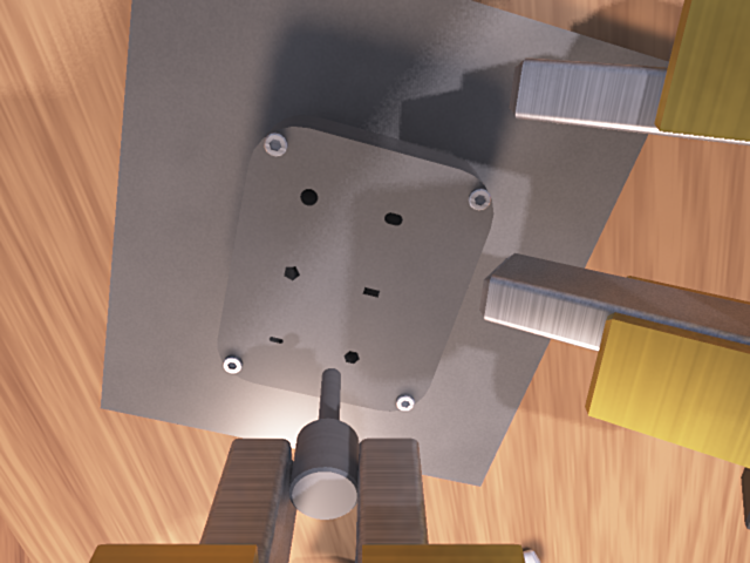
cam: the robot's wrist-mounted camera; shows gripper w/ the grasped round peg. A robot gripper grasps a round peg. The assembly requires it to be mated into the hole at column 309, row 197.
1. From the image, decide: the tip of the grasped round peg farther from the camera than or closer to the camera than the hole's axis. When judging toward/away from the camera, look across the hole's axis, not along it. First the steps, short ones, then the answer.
Tip at (331, 374), hole at (309, 197)
Gap along the axis ≈ 33.4 mm
Pushed straight in, it lands at (340, 301)
Its miss has a component of 95.6 px farther from the camera
Scale that way ≈ 3.6 px/mm
Offset = 95.6 / 3.6 = 26.6 mm
Final answer: farther

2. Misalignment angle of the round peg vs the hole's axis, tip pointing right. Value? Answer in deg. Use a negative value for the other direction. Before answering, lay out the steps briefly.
Tip at (331, 374)
30 mm back along its center line: (325, 480)
If it were straight, that would be at (319, 481)
The difference has a component of 5.8 px right
At about 6.04 px/mm, that's 5.8 / 6.04 = 1.0 mm
Its back end leans asin(1.0 / 30) = 2° that way, so its tip points left
Final answer: -2

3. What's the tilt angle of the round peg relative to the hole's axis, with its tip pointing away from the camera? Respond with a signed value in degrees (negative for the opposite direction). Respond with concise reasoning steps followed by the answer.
If it were straight, the round peg would be seen about 35° from end-on
It's seen about 35° from end-on
Its back end leans 35 - 35 = 0°
Final answer: 0
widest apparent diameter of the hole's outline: 18 px
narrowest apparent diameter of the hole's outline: 17 px
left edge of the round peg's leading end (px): (324, 373)
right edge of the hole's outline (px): (318, 199)
